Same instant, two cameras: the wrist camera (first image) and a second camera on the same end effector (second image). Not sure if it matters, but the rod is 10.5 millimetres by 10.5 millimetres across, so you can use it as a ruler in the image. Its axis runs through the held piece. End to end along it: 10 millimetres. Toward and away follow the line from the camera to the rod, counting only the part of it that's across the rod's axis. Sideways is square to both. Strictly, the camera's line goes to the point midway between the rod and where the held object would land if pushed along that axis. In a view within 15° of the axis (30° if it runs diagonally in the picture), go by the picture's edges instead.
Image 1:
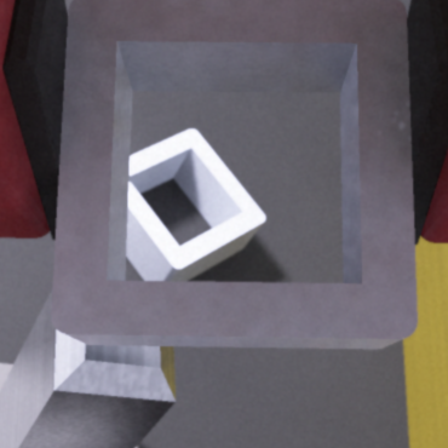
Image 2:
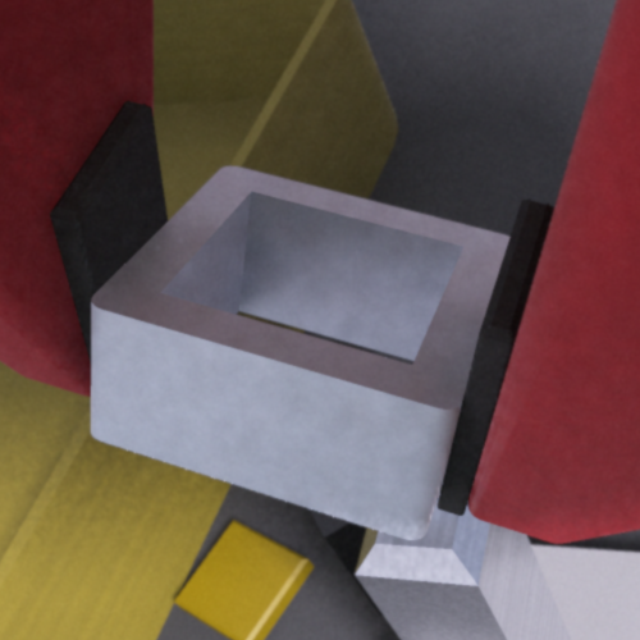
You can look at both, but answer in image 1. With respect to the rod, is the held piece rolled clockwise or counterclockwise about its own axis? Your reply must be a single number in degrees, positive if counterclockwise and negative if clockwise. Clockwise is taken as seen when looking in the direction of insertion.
0
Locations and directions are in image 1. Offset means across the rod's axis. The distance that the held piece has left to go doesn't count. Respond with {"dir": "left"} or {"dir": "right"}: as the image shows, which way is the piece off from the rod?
{"dir": "right"}
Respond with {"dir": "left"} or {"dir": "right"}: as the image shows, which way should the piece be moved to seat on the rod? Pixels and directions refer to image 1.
{"dir": "left"}
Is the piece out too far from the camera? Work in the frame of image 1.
Yes
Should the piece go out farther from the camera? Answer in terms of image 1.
No
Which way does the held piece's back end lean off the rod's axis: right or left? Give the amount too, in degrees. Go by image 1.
left, 7°
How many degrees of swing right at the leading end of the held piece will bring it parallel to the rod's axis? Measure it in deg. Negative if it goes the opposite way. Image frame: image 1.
-7
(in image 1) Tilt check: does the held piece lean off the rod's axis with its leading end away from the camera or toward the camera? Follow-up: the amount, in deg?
away, 31°
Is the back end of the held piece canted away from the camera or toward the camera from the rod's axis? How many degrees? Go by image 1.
toward, 31°
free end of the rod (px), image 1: (123, 328)
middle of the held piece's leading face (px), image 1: (235, 193)
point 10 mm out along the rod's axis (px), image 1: (161, 271)
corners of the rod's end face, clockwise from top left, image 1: (86, 289), (158, 298), (160, 367), (84, 359)
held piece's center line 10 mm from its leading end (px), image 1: (235, 158)
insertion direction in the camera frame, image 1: [-0.37, 0.57, 0.74]
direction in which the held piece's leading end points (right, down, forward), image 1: [0.01, 0.25, 0.97]
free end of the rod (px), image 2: (420, 511)
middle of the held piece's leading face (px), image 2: (302, 394)
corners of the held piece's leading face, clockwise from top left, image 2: (215, 280), (485, 356), (421, 548), (84, 439)
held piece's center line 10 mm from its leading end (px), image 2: (322, 269)
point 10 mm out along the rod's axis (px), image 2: (383, 444)
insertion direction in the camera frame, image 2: [0.37, 0.60, 0.71]
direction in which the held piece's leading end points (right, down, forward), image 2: [-0.11, 0.80, 0.58]
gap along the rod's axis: 19.2 mm
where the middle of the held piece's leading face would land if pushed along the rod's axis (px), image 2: (386, 529)
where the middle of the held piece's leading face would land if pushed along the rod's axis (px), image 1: (151, 312)
